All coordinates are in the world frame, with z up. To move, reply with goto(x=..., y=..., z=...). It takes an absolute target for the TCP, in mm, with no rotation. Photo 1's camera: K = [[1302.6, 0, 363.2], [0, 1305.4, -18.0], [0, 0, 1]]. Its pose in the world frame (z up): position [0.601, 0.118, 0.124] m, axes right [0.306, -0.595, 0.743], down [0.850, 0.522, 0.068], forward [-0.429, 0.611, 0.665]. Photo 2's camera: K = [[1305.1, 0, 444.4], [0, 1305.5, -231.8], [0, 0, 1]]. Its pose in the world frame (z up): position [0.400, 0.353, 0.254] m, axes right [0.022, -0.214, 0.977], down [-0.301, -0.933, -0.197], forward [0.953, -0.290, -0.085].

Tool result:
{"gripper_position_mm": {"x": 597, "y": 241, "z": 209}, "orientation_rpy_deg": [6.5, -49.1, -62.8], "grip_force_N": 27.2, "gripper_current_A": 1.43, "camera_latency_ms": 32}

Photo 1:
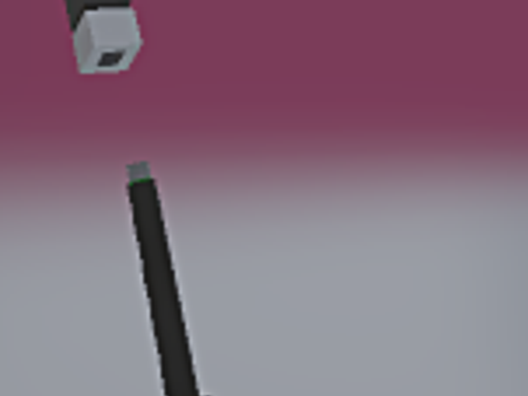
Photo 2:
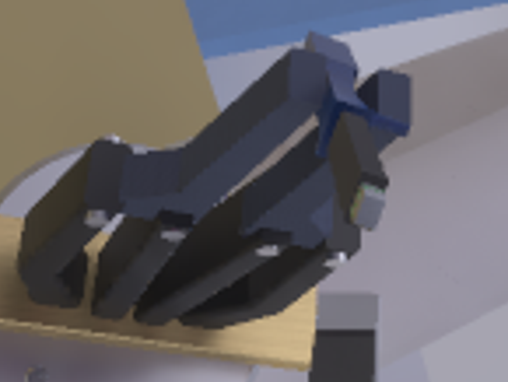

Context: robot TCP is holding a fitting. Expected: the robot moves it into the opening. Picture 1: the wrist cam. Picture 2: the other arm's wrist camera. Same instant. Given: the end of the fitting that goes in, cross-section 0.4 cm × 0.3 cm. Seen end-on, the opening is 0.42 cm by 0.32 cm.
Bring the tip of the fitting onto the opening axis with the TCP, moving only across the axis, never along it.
goto(x=597, y=239, z=207)

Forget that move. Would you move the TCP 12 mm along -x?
goto(x=585, y=241, z=209)
